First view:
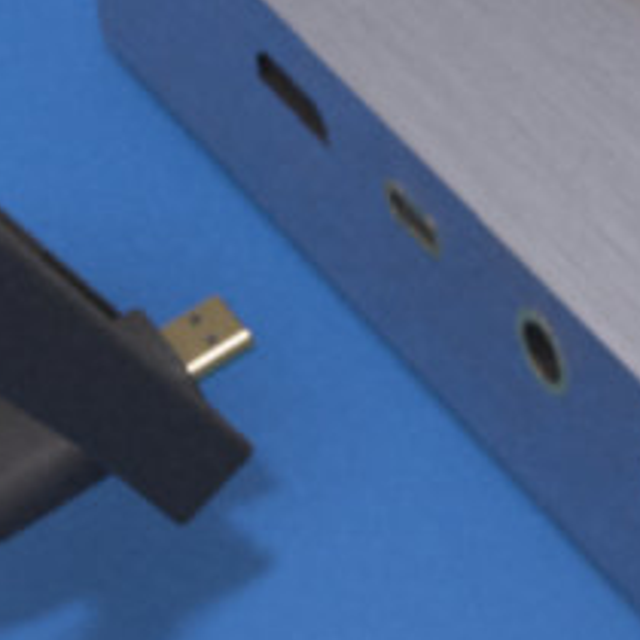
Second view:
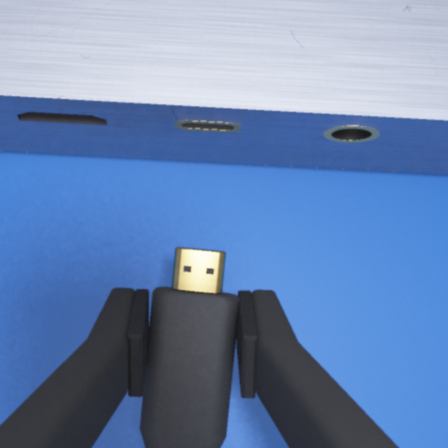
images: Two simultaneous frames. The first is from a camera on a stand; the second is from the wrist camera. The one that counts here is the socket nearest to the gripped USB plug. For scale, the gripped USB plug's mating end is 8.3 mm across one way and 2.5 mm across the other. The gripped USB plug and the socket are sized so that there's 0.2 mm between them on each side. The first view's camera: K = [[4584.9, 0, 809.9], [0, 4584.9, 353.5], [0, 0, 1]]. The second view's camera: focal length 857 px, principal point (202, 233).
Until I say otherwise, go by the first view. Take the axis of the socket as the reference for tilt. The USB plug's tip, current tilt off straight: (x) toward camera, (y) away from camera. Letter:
x
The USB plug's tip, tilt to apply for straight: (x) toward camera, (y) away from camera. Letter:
y
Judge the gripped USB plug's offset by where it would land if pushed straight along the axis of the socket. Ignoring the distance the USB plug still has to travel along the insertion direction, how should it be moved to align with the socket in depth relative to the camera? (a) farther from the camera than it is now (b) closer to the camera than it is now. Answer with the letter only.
b
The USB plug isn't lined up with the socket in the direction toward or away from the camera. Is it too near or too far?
Too far
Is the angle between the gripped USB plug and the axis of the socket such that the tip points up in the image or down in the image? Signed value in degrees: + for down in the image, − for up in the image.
-8
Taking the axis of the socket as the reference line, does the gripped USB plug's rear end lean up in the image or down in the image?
Down
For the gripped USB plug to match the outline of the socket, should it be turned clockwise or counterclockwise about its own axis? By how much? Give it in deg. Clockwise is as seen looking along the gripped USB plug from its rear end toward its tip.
Clockwise, 2 degrees
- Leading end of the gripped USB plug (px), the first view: (237, 320)
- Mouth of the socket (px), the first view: (412, 219)
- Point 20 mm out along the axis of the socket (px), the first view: (233, 298)
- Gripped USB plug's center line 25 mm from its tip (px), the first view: (13, 458)
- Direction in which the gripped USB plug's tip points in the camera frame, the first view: [0.82, -0.53, 0.22]
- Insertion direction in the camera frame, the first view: [0.82, -0.39, 0.41]
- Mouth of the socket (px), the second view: (207, 126)
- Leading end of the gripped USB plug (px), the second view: (200, 249)
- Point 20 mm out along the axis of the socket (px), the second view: (202, 247)
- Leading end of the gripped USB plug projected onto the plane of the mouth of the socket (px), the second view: (205, 131)
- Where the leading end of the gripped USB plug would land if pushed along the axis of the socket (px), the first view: (413, 241)
